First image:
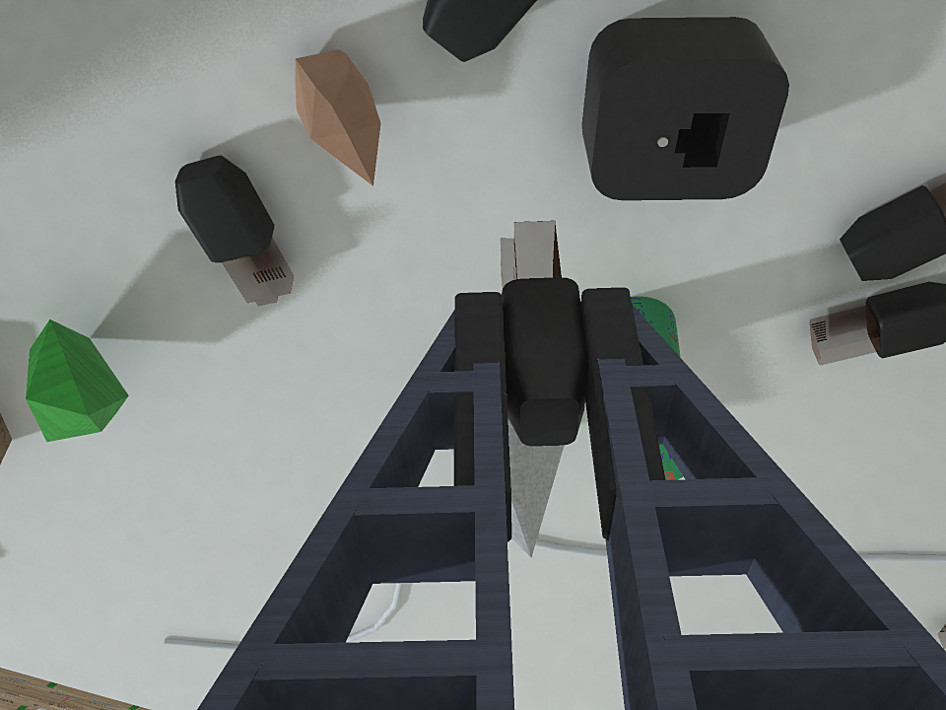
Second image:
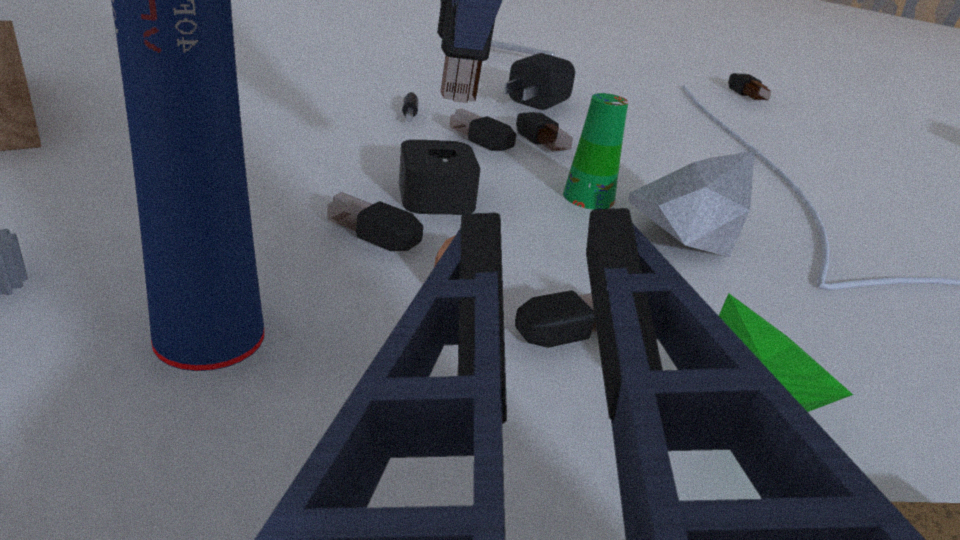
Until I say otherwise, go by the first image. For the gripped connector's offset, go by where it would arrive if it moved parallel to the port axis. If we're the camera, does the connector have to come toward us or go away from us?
away from us

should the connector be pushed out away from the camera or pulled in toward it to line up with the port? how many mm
pushed out away from the camera, 14.3 mm

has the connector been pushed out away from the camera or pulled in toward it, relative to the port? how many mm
pulled in toward the camera, 14.3 mm

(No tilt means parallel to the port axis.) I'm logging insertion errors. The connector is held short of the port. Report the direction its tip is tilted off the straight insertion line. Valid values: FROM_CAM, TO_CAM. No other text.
TO_CAM

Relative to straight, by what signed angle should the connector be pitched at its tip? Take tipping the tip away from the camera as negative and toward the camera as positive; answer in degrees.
-3°

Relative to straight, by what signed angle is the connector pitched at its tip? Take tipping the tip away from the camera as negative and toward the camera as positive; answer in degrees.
+3°

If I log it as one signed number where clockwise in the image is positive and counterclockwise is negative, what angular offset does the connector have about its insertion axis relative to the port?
-2°

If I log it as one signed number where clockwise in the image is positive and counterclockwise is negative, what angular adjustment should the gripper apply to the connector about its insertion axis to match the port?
2°

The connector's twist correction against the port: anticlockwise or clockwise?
The twist correction is clockwise.

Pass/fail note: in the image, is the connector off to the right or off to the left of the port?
Off to the left

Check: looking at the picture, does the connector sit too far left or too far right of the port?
Too far left

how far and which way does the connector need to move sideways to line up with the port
33.9 mm right
